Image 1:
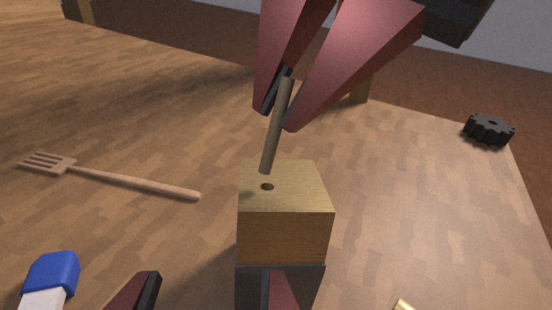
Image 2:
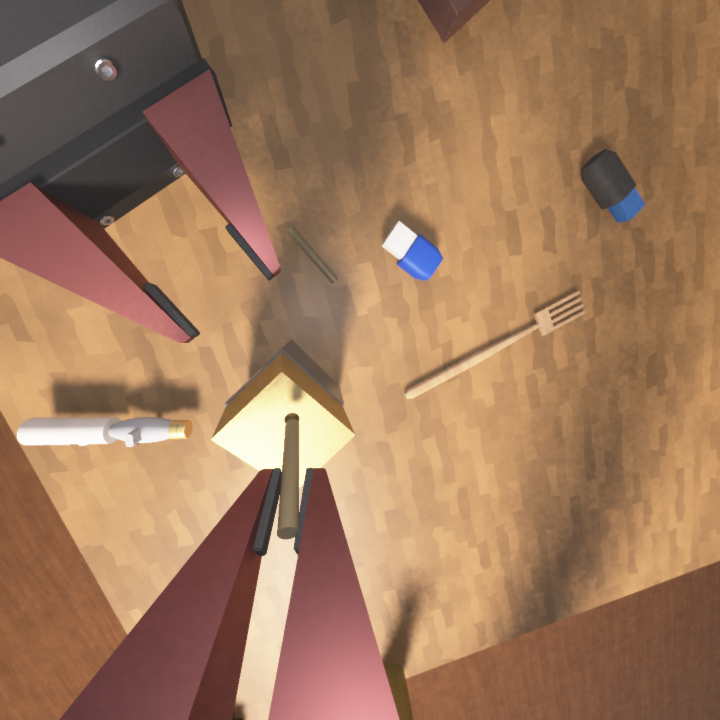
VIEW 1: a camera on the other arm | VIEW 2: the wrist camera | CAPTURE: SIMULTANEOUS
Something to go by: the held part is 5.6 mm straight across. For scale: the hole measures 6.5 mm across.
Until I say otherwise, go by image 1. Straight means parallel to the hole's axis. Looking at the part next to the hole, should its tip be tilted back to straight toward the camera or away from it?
Its tip should be tilted back away from the camera.
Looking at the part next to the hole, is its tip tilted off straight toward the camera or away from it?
Its tip is tilted off toward the camera.
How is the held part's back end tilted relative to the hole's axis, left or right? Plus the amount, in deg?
9 degrees right
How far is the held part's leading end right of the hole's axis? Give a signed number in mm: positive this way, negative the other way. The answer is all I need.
-1.8
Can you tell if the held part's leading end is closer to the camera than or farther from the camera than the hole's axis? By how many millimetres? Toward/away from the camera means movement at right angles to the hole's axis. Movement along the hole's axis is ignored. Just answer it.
2.1 mm closer
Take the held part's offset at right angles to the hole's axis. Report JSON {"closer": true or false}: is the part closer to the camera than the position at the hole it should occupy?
{"closer": true}
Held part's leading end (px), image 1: x=264, y=172
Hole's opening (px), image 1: x=267, y=186
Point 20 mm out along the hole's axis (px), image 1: x=270, y=147
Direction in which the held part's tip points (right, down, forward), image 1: [-0.24, 0.91, 0.34]
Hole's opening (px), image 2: x=292, y=419
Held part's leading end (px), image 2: x=292, y=424
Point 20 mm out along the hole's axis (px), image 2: x=293, y=447
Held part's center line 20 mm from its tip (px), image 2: x=290, y=465
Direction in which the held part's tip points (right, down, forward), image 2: [-0.18, -0.48, 0.86]
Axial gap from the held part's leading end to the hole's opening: 8.9 mm
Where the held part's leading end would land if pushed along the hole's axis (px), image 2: x=292, y=413
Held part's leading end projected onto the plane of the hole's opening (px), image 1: x=263, y=188
